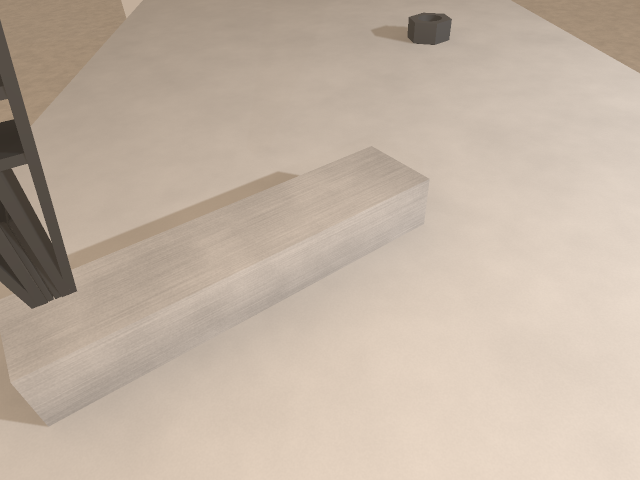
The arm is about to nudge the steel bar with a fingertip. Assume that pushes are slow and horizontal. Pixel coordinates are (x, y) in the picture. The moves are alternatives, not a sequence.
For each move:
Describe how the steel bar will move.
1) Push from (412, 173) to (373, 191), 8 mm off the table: It slides along with almost no turn.
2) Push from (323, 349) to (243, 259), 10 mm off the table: It slides along with almost no turn.
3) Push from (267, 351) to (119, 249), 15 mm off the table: It slides, and turns clockwise by about 35° (seen from above).
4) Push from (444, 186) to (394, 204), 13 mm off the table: It slides along with almost no turn.
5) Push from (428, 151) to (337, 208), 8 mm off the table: It slides along with almost no turn.
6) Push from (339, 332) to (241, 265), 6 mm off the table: It slides along with almost no turn.
